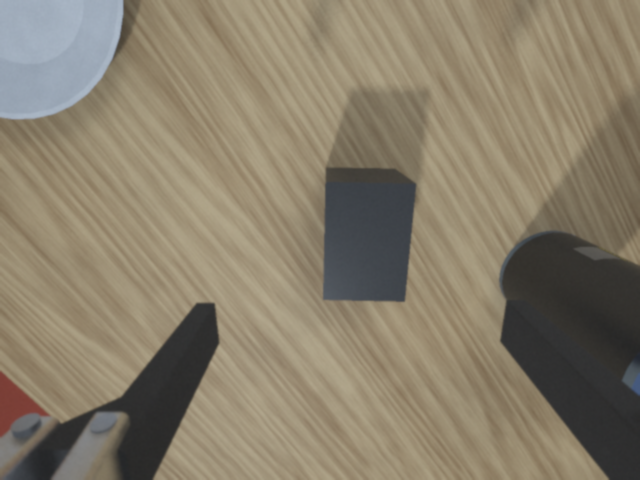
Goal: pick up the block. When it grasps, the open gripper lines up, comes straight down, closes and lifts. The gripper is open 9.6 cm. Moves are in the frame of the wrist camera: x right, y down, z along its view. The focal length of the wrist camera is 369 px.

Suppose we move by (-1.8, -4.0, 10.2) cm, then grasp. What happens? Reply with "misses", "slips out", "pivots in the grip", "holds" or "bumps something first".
bumps something first
